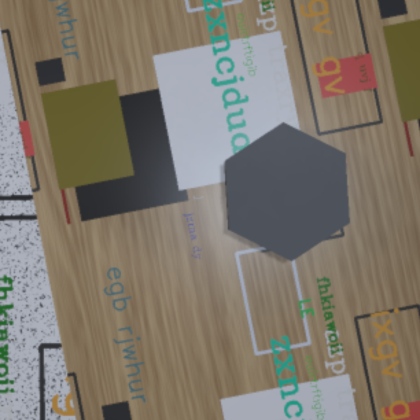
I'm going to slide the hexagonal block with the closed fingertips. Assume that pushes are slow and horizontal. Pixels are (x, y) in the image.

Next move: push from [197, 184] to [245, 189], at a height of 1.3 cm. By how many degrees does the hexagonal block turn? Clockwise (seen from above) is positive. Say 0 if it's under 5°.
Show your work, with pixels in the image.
In the image, it goes mostly right.
The center of mass is at [285, 192].
The push's line passes through the center of mass.
Pushing right, through the center of mass, slides it with almost no turn.
Answer: 0
